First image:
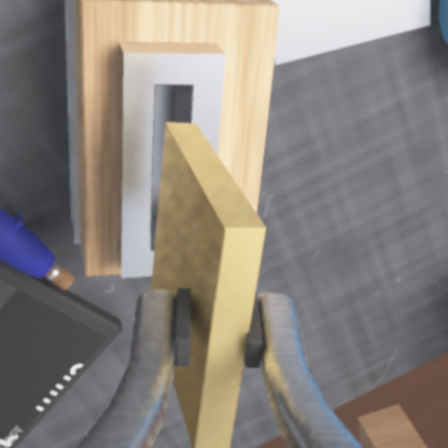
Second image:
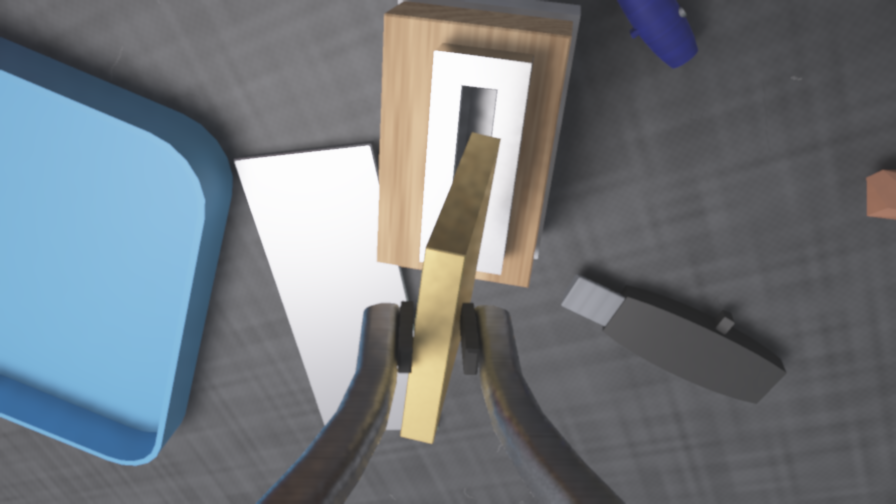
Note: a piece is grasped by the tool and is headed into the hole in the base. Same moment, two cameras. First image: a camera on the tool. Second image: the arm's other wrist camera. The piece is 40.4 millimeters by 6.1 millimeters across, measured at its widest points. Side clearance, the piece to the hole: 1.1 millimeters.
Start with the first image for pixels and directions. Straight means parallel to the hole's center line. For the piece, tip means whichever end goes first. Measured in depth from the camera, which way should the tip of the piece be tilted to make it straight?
Toward the camera

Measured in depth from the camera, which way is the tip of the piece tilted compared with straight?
Away from the camera

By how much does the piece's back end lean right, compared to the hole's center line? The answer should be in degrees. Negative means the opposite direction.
0.9

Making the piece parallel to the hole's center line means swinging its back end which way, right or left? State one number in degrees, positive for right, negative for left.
-0.9

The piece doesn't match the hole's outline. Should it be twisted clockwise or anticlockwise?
anticlockwise

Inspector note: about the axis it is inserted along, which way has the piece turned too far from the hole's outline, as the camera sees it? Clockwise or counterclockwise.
clockwise

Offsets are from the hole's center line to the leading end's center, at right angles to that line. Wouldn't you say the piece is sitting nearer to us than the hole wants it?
Yes

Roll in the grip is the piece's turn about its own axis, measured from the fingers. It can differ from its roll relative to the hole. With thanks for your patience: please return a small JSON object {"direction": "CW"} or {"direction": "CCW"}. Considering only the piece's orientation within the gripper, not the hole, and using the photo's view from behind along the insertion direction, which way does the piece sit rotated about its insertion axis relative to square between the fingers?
{"direction": "CW"}

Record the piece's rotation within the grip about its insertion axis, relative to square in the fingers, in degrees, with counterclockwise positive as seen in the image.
-4.2°
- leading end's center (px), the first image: (171, 217)
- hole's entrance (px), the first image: (170, 173)
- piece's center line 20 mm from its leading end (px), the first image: (191, 264)
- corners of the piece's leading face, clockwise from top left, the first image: (165, 122), (196, 123), (176, 300), (149, 301)
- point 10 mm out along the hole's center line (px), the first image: (178, 191)
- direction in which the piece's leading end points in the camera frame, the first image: [-0.25, -0.45, 0.86]
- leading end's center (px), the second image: (472, 220)
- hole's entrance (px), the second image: (470, 171)
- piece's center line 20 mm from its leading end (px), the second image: (456, 268)
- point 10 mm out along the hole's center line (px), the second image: (464, 187)
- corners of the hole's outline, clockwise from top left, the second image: (462, 85), (496, 90), (477, 247), (447, 242)
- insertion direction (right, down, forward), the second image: [0.18, -0.48, 0.86]
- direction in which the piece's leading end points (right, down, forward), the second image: [0.18, -0.52, 0.84]
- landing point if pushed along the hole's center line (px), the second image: (486, 178)
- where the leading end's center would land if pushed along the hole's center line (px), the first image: (153, 169)
